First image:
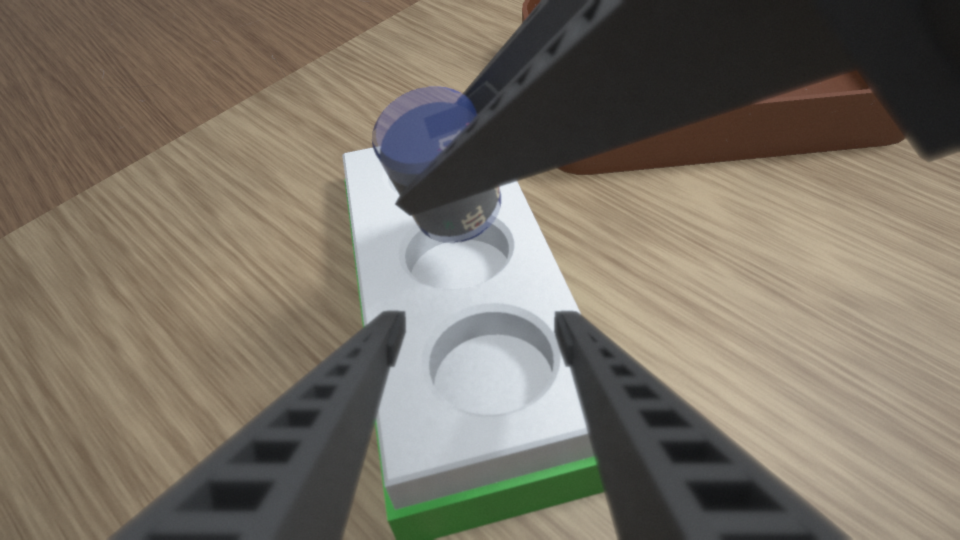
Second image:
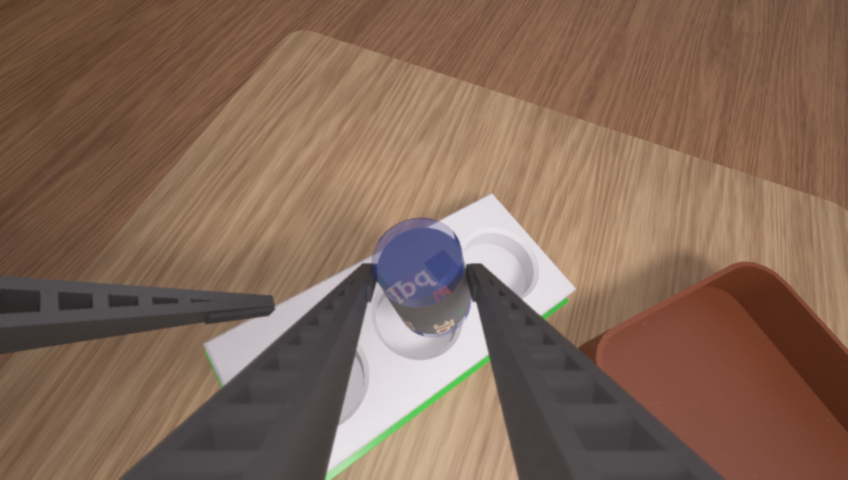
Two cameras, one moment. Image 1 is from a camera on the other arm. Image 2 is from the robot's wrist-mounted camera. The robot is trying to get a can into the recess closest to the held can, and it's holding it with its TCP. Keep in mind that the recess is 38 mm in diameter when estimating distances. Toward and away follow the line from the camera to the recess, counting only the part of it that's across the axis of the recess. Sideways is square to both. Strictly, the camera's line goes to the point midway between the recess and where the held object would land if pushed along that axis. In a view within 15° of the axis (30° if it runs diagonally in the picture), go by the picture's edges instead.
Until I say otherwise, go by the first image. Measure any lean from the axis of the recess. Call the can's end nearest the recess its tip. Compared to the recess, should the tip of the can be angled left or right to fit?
Left.
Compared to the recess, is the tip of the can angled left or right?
Right.
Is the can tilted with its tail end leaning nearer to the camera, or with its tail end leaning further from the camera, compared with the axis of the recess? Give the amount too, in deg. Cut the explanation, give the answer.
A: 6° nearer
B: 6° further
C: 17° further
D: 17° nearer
D
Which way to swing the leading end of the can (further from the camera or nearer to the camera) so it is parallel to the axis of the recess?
Nearer
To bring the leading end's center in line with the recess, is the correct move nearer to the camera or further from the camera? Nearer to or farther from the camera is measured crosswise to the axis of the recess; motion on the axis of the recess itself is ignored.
Nearer
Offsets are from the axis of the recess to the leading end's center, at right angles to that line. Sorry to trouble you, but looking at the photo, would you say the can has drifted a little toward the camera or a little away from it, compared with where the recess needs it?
away
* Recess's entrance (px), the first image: (456, 246)
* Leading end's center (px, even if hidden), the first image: (458, 206)
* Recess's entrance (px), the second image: (418, 313)
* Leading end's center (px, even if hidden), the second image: (434, 302)
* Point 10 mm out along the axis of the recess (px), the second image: (421, 305)
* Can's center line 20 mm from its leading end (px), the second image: (426, 283)
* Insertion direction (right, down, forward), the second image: [-0.16, 0.51, 0.85]
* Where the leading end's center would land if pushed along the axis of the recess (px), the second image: (428, 315)
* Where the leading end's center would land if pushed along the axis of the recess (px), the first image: (462, 238)
